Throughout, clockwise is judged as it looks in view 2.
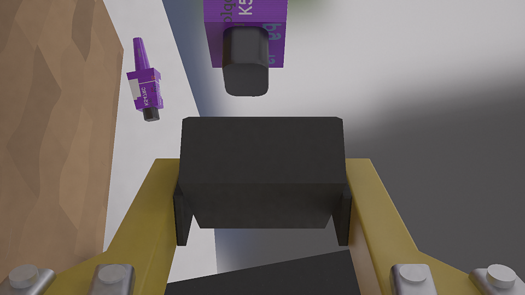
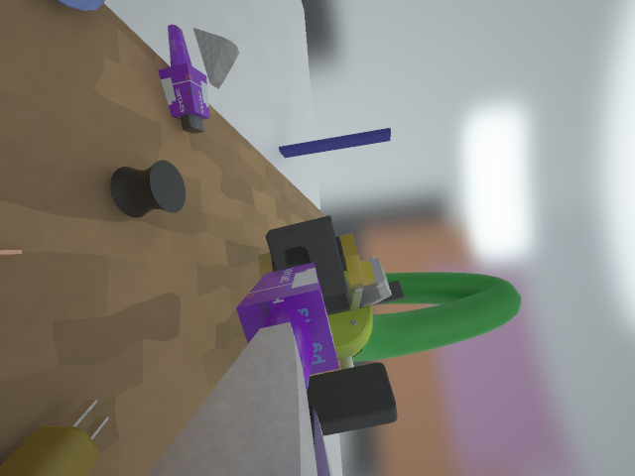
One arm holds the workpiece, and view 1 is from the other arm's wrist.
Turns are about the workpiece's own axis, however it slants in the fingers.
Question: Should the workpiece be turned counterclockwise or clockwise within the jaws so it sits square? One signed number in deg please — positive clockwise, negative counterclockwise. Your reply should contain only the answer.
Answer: 0
